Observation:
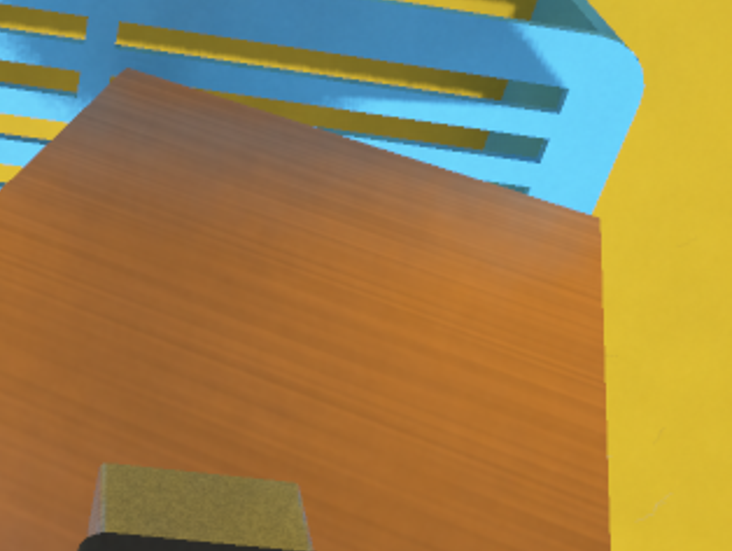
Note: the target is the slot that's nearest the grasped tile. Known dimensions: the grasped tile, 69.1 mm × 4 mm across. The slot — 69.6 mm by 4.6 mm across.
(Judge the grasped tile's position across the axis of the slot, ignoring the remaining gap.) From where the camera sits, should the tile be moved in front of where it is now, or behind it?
behind
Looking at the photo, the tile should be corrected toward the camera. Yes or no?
No
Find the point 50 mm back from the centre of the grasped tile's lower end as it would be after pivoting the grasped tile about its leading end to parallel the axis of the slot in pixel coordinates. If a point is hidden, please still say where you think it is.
[426, 418]
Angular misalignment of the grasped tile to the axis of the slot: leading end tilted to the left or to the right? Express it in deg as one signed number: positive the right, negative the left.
+18.0
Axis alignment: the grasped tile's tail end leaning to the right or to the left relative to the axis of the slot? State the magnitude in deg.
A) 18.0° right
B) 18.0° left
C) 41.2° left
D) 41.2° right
B
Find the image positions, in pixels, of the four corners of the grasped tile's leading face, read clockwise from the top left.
[127, 66], [600, 217], [590, 241], [123, 90]
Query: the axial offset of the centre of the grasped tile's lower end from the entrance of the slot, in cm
1.34 cm
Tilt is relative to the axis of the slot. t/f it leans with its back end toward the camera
true
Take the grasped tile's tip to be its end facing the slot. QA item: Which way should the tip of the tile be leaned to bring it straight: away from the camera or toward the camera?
The tip should be leaned 10.9° toward the camera.
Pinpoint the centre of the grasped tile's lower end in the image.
[347, 149]
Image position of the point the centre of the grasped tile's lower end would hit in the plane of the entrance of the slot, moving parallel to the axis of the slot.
[333, 103]
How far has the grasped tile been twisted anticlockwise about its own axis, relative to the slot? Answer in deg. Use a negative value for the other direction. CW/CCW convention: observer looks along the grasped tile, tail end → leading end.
+0.4
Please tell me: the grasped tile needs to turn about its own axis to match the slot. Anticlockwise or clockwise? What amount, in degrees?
clockwise, 0.4°
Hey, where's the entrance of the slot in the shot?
[330, 120]
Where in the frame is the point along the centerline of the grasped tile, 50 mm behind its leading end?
[249, 367]
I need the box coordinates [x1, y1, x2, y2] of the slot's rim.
[106, 75, 549, 163]
